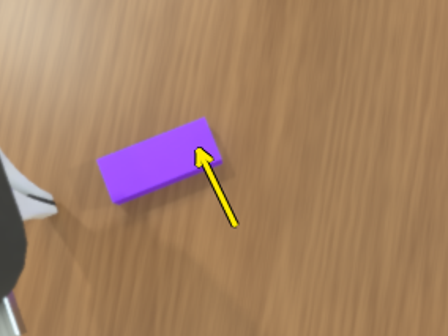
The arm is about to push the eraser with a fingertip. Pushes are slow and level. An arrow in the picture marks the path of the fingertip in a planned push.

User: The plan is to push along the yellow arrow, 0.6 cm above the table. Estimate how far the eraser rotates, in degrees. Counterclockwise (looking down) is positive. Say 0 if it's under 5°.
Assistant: 22

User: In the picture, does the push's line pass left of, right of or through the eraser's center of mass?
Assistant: Right of it

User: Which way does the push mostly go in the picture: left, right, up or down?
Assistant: up

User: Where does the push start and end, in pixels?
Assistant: From (234, 224) to (199, 150)
